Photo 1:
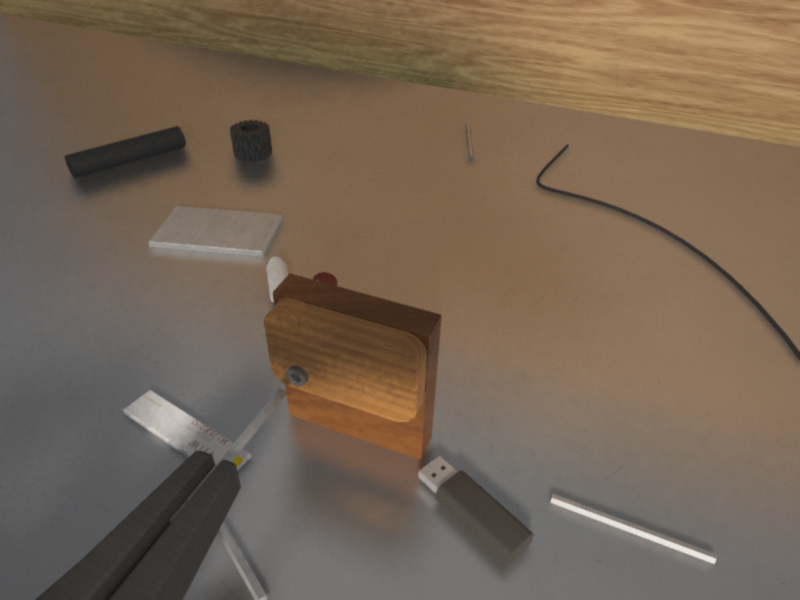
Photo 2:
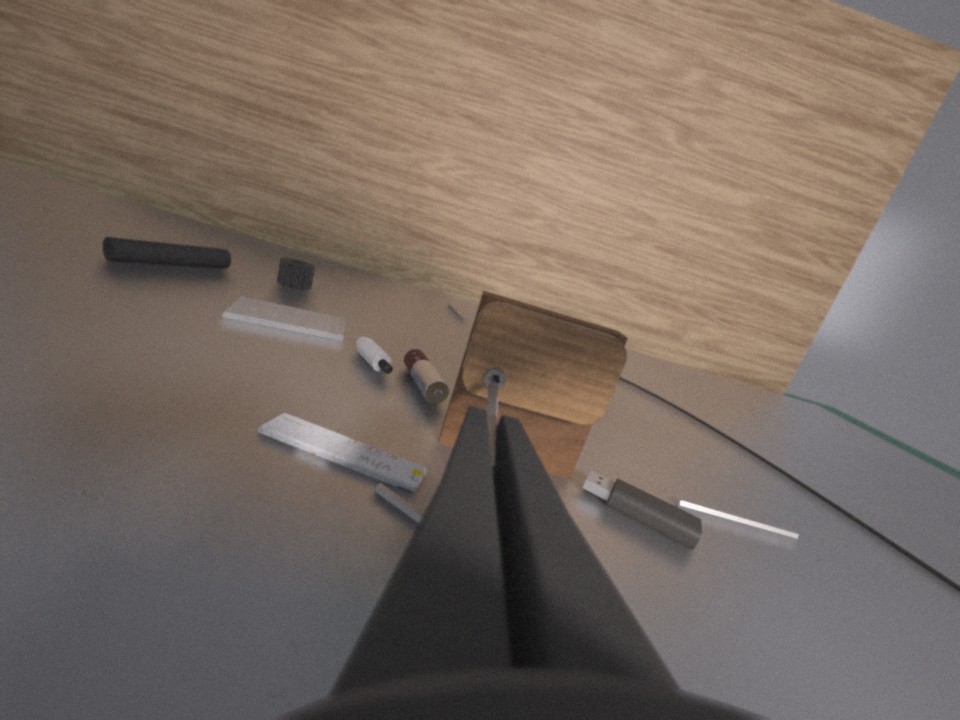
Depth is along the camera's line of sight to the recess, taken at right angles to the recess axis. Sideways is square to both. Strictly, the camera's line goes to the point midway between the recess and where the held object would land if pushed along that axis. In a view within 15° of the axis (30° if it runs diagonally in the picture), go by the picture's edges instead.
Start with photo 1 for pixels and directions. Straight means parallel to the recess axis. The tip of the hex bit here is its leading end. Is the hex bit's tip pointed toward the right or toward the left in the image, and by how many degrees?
Toward the right, 2.5°
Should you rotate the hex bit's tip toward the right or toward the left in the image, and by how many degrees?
Toward the left, 2.5°
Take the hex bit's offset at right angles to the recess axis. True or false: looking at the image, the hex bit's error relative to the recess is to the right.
False
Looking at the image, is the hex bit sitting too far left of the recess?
Yes
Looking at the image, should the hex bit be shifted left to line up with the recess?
No
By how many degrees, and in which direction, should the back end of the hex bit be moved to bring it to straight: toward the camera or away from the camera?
1.6°, toward the camera
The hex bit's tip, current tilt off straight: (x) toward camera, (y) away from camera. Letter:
x
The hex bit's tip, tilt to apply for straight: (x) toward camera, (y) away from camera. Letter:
y
